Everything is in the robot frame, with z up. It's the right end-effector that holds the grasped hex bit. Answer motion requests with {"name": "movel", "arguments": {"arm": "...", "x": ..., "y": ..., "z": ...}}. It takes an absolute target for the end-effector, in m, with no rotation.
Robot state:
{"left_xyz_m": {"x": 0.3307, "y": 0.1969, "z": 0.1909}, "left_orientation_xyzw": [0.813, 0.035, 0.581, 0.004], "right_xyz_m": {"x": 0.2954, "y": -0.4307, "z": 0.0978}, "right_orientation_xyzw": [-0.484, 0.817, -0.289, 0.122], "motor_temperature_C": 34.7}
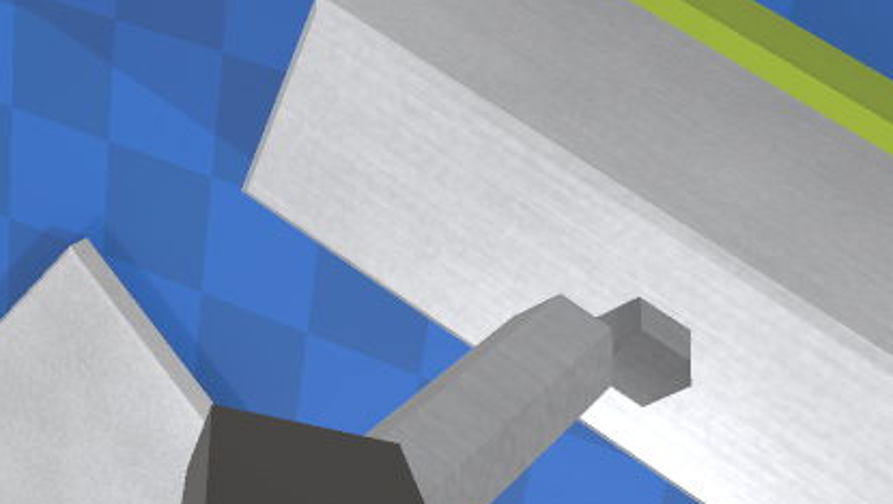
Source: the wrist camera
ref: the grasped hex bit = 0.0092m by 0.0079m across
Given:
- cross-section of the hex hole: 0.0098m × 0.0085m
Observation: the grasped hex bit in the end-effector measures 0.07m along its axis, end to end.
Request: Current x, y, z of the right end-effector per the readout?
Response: {"x": 0.2954, "y": -0.4307, "z": 0.0978}
